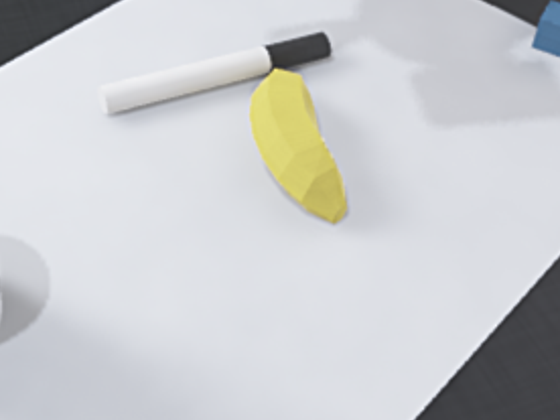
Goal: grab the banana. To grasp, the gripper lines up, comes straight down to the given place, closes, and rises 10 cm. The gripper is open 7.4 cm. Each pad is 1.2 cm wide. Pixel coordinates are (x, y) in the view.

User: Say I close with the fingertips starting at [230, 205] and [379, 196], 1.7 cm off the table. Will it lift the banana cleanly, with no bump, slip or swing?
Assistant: No
